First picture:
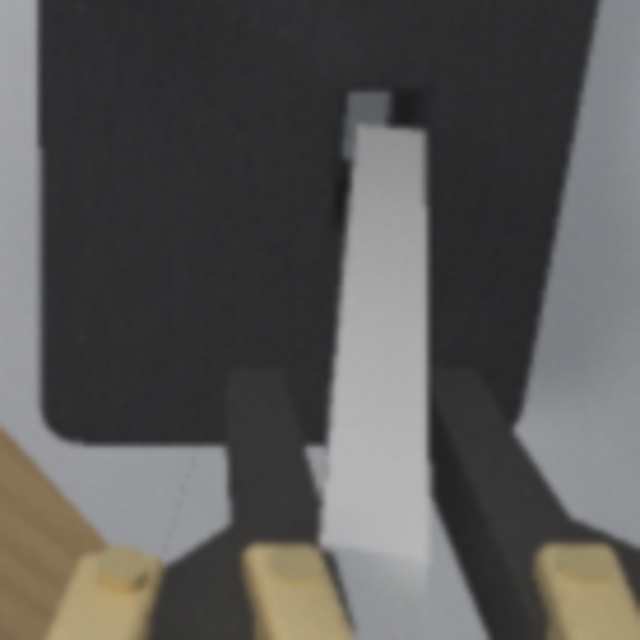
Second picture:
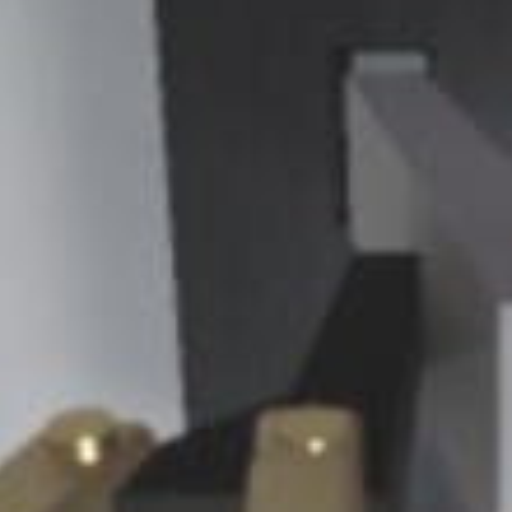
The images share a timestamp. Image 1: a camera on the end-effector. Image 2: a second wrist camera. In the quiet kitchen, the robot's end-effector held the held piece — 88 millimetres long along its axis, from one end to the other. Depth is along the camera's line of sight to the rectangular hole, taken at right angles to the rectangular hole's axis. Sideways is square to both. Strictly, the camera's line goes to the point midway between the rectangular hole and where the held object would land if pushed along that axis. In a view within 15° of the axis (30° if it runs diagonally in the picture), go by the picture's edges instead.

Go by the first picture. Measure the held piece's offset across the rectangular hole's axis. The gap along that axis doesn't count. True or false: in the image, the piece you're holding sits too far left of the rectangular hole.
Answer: True
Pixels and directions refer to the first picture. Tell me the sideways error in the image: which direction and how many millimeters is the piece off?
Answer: Left, 1.3 mm
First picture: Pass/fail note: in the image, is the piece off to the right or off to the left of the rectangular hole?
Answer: Off to the left
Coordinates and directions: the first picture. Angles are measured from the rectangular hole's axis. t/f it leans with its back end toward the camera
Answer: true
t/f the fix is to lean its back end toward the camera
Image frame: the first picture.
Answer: false
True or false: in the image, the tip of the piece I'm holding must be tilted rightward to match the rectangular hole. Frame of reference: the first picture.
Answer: False
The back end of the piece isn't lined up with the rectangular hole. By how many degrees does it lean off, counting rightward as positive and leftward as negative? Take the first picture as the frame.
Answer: -12°
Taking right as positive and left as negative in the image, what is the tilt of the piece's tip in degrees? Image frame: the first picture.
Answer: 12°
